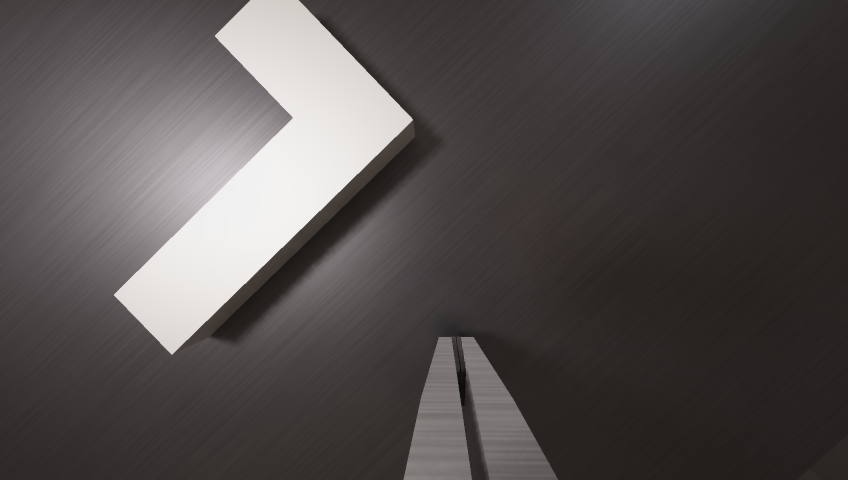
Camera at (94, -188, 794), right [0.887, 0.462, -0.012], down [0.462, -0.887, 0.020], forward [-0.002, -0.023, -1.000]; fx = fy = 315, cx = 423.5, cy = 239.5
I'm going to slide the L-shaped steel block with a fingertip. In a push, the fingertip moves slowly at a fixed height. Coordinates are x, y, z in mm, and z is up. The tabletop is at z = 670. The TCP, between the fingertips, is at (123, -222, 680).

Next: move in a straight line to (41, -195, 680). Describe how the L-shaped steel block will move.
It slides along with almost no turn.

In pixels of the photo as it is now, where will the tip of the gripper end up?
(290, 182)

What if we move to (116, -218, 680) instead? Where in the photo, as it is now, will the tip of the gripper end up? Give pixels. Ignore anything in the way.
(442, 334)
